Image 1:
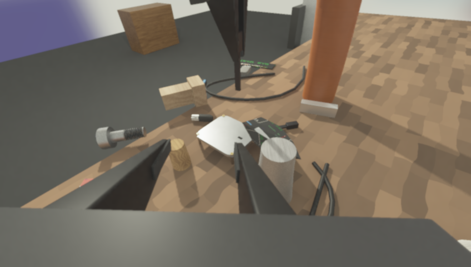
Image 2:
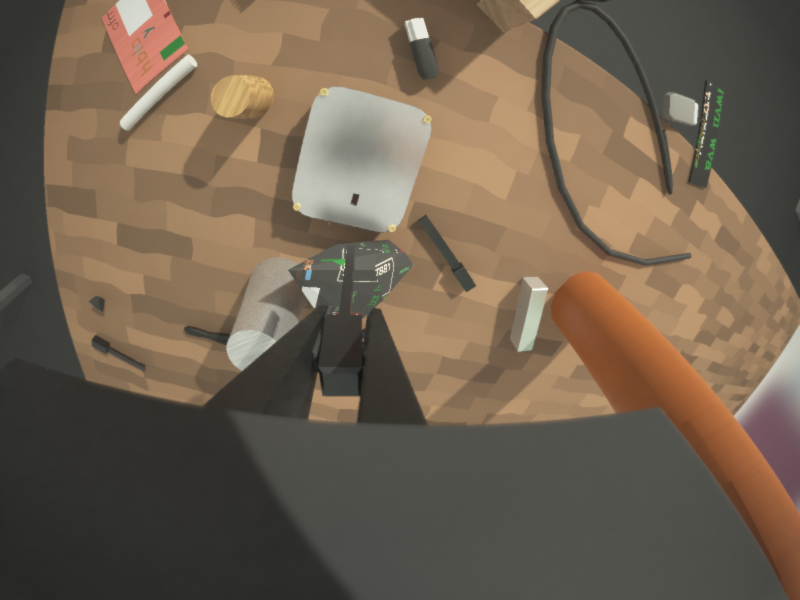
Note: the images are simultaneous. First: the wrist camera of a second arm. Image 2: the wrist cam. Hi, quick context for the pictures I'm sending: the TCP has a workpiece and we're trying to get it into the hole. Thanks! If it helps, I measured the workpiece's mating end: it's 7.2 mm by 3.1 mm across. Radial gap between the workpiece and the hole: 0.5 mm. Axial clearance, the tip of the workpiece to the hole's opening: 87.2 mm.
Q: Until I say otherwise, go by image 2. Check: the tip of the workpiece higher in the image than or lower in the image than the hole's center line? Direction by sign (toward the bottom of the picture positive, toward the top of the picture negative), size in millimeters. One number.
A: -0.8
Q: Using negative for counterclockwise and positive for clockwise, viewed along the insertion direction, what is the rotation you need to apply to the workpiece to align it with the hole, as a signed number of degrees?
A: +13.8°
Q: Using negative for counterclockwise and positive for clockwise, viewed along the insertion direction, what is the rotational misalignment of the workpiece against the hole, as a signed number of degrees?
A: -13.8°
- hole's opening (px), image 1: (240,137)
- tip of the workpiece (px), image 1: (238,90)
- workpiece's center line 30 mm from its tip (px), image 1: (237,69)
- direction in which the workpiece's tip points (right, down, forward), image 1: [0.05, 0.73, 0.68]
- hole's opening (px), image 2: (354,200)
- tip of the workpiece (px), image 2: (351,252)
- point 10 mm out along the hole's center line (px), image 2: (354,204)
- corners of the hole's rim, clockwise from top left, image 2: (353,193), (359,194), (356,206), (350,205)
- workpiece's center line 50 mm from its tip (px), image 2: (344,324)
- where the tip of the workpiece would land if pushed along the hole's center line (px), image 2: (355,198)
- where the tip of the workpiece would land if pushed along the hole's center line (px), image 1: (239,137)
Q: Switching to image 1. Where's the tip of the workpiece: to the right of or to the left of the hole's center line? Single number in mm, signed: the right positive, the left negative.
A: -0.7
